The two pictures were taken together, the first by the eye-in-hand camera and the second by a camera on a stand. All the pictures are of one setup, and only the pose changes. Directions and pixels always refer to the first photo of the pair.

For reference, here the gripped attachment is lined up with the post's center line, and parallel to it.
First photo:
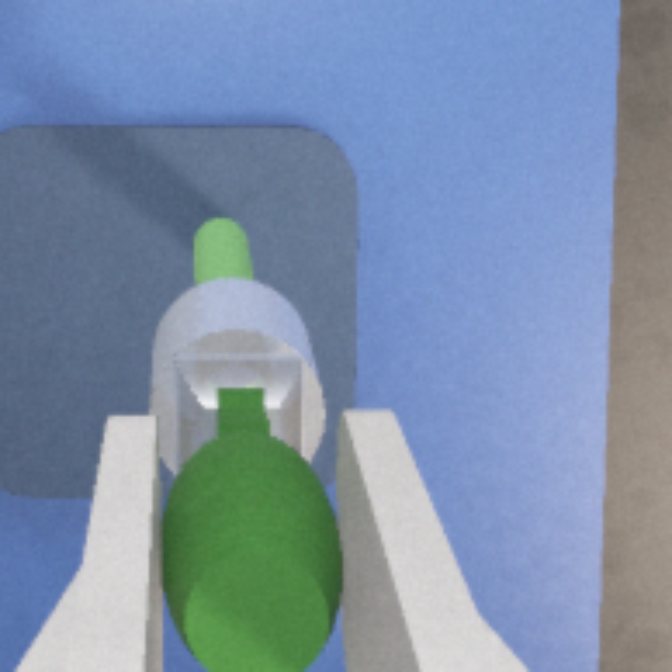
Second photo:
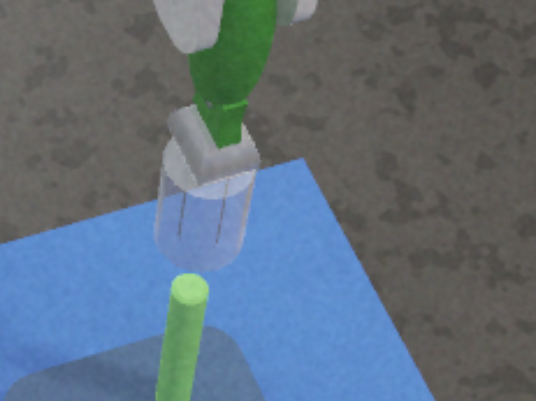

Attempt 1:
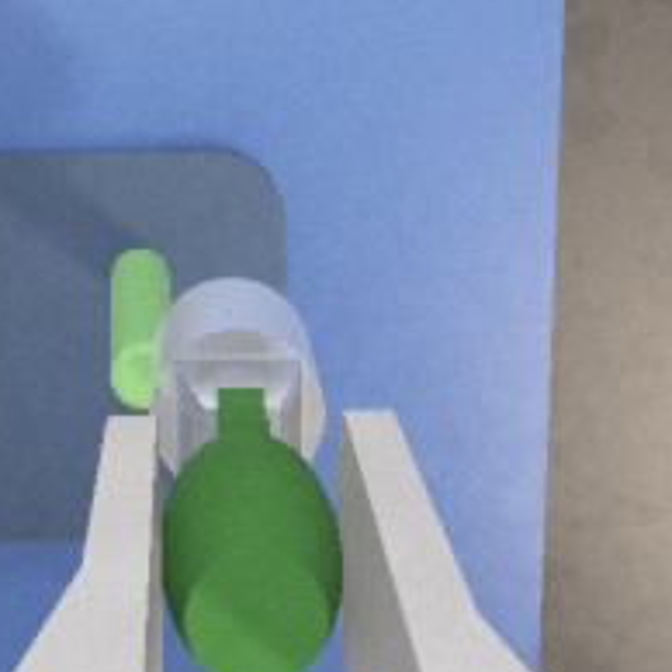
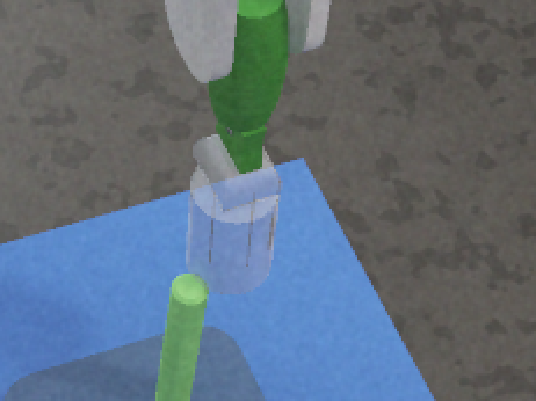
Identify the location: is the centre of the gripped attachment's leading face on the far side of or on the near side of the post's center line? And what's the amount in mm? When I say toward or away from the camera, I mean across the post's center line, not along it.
1.6 mm to the near side
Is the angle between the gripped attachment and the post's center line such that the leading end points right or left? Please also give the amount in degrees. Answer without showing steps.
1.5° right

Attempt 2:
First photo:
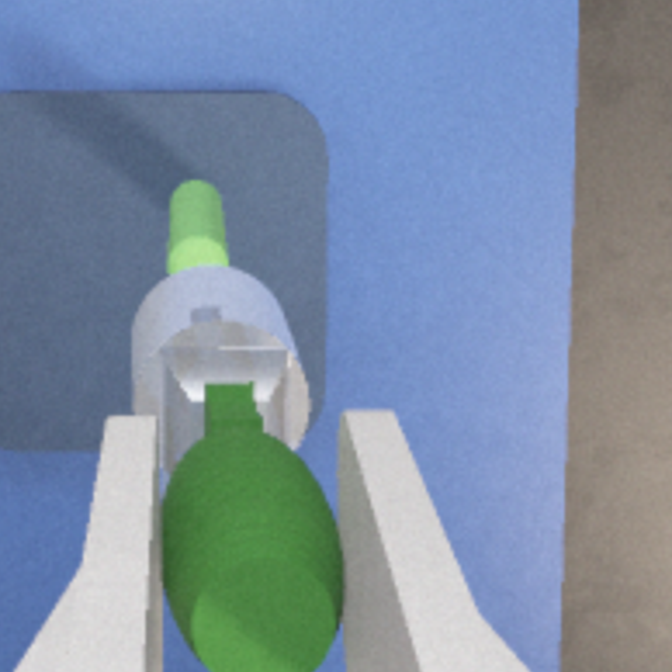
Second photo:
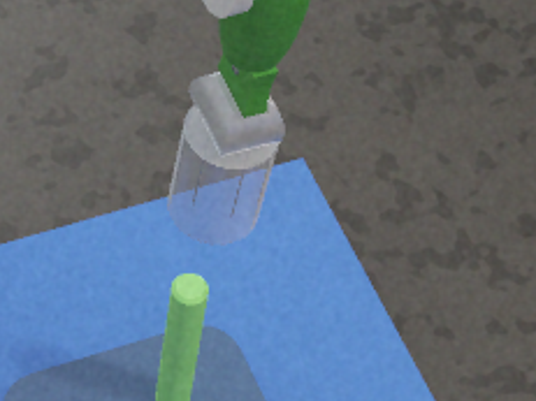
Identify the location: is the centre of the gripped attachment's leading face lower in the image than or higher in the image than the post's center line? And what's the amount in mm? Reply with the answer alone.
1.8 mm lower
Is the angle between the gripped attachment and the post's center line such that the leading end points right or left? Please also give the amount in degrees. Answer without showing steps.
2.1° left
